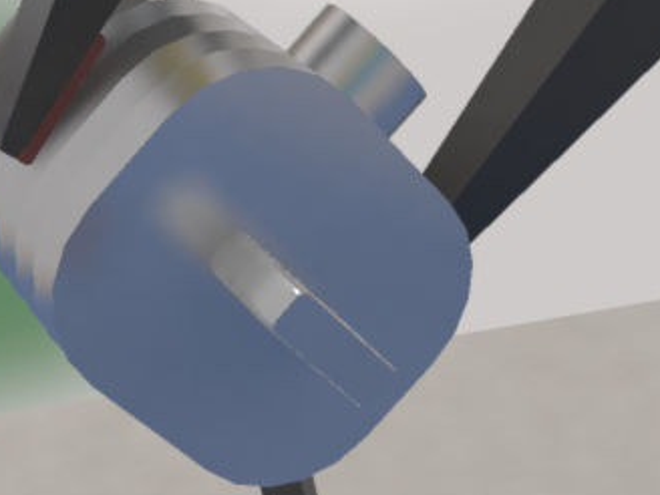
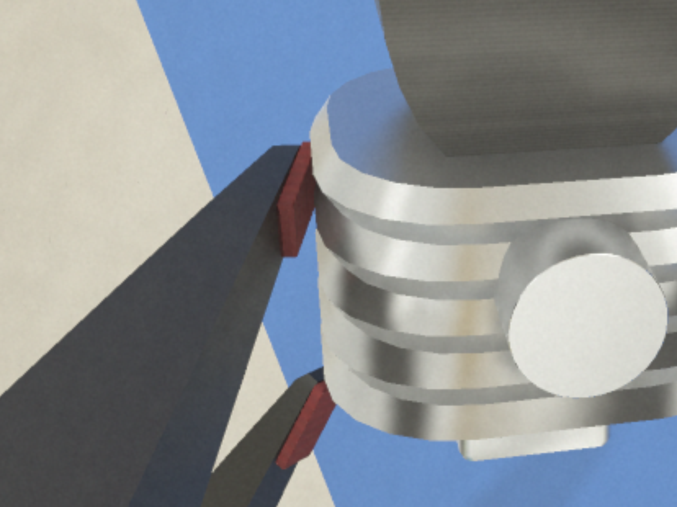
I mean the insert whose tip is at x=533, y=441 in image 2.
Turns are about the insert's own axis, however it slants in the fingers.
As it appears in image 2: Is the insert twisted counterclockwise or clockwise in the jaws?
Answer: counterclockwise
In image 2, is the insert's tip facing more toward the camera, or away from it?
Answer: away
